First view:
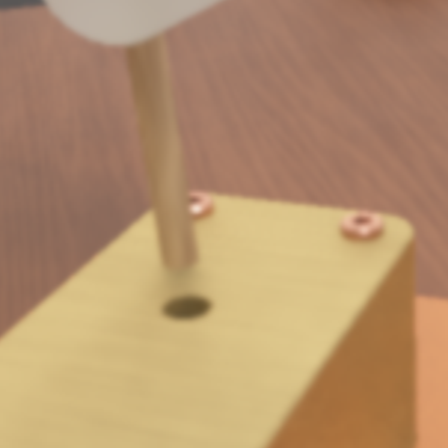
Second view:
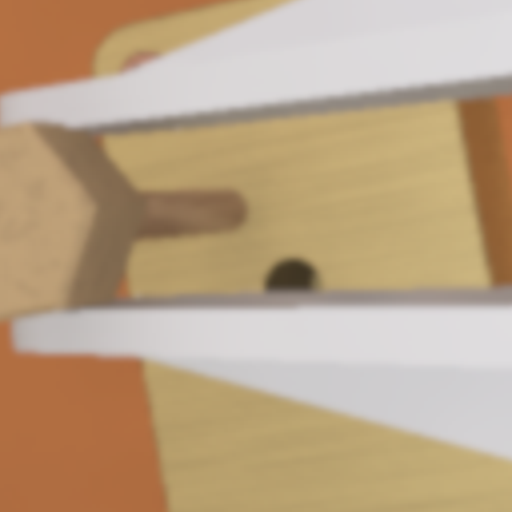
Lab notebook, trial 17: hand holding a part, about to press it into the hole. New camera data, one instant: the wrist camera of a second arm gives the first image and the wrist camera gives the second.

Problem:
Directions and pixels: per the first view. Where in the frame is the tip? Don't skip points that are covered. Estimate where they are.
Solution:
(180, 260)
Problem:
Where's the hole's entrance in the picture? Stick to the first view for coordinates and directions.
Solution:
(187, 307)
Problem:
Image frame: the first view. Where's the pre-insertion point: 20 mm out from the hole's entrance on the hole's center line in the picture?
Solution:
(168, 120)
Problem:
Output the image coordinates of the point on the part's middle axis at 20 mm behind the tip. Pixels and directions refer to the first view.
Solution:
(151, 84)
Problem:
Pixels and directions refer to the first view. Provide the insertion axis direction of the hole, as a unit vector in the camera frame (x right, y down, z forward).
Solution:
[0.05, 0.91, 0.40]
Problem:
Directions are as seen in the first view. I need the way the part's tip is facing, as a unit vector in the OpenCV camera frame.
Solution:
[0.11, 0.90, 0.41]
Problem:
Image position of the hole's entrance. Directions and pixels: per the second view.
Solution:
(293, 286)
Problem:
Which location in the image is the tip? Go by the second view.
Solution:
(225, 210)
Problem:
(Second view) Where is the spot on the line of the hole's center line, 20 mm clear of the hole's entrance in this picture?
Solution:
(238, 289)
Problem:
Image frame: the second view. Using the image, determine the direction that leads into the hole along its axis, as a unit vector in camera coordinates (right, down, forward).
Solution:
[0.42, 0.01, 0.91]
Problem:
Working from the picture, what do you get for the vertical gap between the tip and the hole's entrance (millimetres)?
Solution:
0.8 mm
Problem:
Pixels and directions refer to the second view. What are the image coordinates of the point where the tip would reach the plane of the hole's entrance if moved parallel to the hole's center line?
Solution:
(228, 210)
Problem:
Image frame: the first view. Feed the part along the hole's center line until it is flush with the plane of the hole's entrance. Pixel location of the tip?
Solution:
(181, 267)
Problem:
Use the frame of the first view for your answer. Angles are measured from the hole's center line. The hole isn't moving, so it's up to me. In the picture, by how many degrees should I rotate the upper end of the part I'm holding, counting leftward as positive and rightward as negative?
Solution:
-3°
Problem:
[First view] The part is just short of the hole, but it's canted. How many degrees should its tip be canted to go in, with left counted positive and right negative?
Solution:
+3°
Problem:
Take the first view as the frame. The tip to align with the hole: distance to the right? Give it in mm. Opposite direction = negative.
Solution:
0.2
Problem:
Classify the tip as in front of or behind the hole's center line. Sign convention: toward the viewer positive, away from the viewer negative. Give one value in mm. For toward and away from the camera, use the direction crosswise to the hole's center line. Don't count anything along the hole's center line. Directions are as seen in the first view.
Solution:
-9.1
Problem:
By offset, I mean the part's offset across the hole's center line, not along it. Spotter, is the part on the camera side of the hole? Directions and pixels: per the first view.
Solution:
No
